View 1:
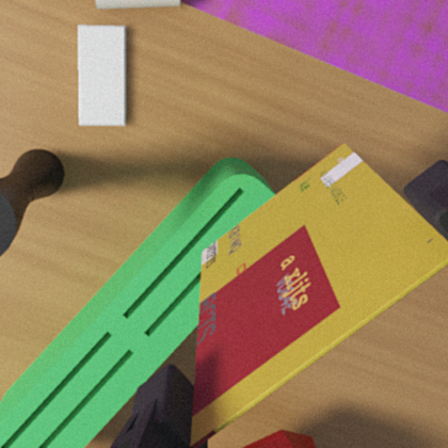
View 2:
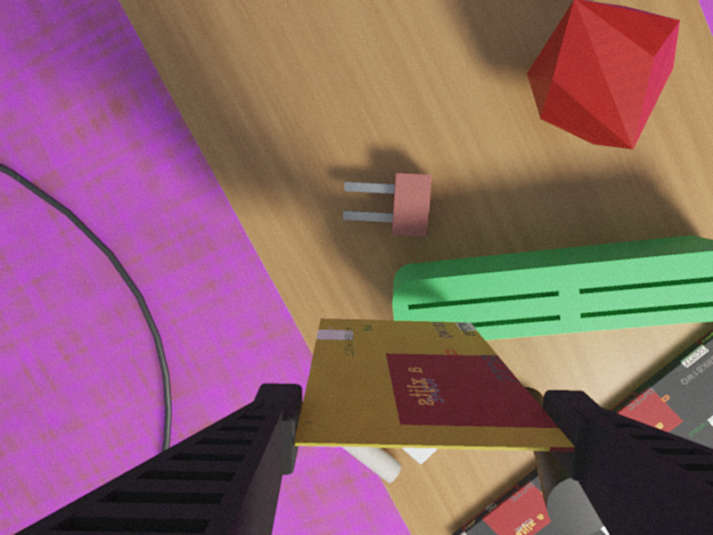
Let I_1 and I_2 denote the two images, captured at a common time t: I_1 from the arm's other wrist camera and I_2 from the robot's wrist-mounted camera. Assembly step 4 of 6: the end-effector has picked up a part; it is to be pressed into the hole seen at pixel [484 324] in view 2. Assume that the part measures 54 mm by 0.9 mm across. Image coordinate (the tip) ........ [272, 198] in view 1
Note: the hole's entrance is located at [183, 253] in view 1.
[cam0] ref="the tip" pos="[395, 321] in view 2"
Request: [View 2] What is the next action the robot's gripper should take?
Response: Swing the part's rear end 5° left, pivoting on its tip. Roll it 8° counterclockwise, as seen from its rear end. Shift the part 30.8 mm right and 12.5 mm away from the camera. Then guide it straight in.
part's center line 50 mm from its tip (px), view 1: [293, 264]
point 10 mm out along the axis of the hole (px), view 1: [183, 263]
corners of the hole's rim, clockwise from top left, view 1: [239, 187], [244, 192], [127, 318], [122, 314]
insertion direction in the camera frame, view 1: [-0.08, -0.10, 0.99]
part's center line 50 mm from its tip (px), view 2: [412, 374]
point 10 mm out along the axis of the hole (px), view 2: [489, 332]
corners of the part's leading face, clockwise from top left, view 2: [324, 318], [466, 322], [466, 324], [324, 320]
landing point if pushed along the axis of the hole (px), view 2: [395, 314]
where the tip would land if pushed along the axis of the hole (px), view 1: [268, 192]

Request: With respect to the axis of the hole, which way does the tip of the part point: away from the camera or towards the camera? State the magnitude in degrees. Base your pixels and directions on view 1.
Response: towards, 3°

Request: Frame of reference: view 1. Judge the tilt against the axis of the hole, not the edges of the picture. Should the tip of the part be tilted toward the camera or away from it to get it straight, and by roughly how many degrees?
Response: Away from the camera, 3°
